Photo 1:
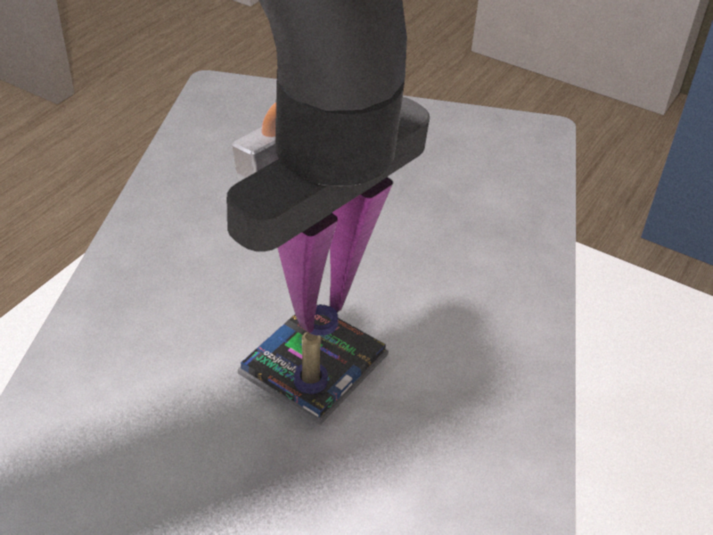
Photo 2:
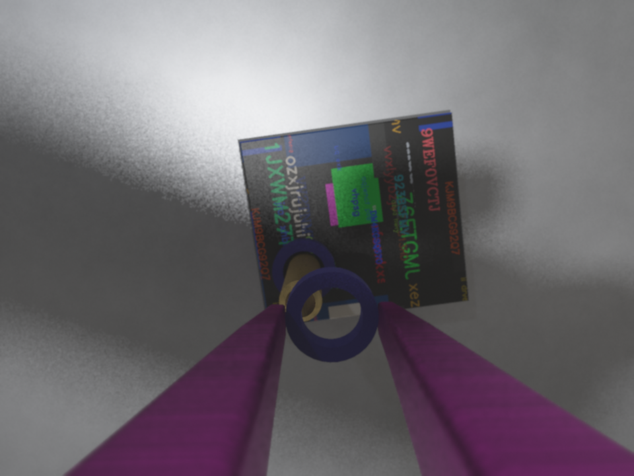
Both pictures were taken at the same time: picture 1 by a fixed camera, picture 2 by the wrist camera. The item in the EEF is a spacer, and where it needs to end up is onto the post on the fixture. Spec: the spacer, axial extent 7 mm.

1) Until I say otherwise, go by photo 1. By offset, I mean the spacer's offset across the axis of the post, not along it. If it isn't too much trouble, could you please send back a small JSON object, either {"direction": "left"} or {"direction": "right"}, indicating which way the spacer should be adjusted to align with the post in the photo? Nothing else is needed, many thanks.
{"direction": "left"}
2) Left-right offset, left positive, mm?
-6.5 mm
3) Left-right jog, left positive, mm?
6.5 mm
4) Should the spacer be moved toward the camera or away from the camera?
toward the camera
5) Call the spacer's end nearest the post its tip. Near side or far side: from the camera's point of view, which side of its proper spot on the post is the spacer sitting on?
Far side
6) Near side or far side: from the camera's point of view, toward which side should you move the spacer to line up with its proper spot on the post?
Near side
